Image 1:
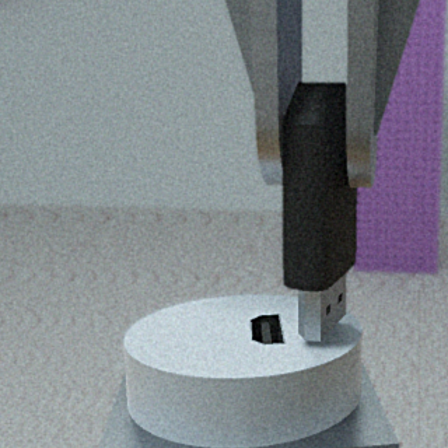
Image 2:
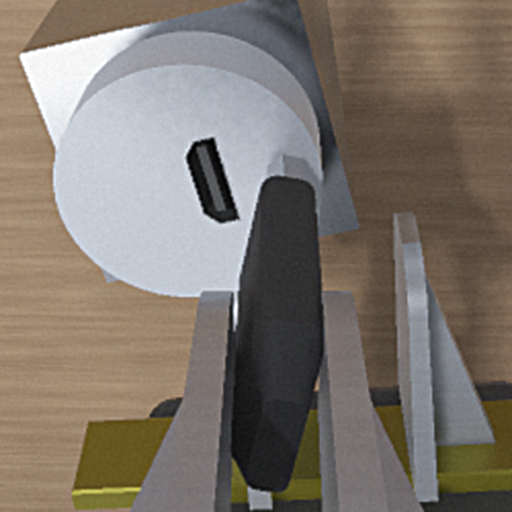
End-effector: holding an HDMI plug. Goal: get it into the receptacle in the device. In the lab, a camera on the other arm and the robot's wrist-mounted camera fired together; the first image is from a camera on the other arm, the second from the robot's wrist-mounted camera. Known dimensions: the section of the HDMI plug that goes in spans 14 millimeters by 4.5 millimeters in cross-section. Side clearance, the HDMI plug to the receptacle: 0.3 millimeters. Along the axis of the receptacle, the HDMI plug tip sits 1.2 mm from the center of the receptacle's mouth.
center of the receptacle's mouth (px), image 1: [266, 329]
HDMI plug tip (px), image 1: [321, 326]
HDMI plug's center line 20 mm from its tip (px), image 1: [321, 209]
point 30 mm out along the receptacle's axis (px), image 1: [263, 154]
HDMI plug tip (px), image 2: [276, 194]
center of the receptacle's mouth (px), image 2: [210, 182]
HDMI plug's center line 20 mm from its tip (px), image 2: [276, 295]
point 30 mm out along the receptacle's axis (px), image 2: [189, 343]
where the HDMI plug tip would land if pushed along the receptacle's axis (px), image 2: [276, 189]
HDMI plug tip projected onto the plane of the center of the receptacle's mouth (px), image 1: [321, 333]
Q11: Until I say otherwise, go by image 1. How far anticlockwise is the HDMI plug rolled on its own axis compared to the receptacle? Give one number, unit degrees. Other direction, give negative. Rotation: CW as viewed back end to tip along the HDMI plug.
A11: -26
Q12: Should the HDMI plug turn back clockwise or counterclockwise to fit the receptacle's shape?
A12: counterclockwise
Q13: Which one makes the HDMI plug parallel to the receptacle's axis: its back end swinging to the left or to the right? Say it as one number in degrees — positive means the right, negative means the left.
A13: 0
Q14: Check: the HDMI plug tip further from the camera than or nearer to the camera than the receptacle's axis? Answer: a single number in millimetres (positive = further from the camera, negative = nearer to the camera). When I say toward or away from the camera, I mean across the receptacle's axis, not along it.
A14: -2.9
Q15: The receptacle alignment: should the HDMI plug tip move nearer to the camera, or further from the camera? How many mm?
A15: 2.9 mm further
